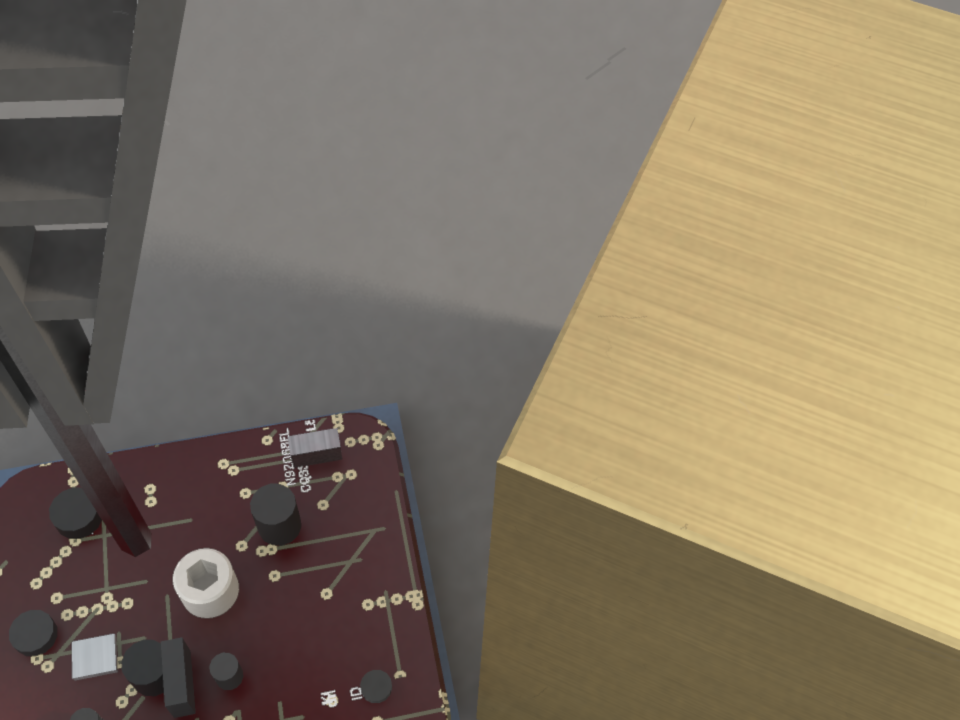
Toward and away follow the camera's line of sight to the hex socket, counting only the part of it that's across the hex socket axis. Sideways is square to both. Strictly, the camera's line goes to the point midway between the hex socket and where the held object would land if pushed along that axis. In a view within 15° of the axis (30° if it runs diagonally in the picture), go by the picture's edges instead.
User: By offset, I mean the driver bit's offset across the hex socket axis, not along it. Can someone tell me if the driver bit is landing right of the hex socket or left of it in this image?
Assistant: It's landing left of it.

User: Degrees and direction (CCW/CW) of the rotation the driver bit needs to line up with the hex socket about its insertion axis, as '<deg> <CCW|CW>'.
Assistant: 8 CCW
